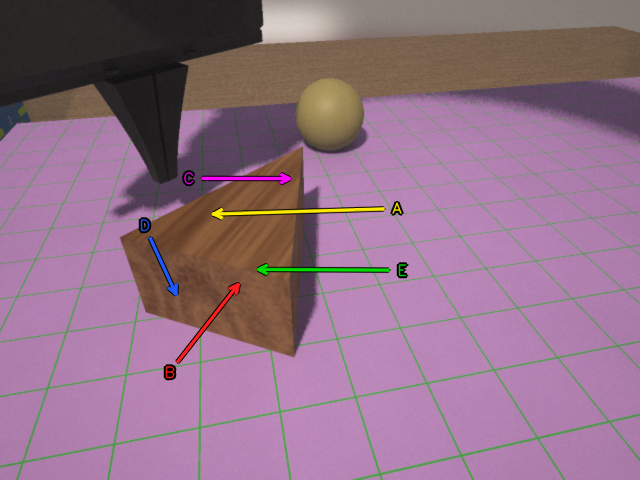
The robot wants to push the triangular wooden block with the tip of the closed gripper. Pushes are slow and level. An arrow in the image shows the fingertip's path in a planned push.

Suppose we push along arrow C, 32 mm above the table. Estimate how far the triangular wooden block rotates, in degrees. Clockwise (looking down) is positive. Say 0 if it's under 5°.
19
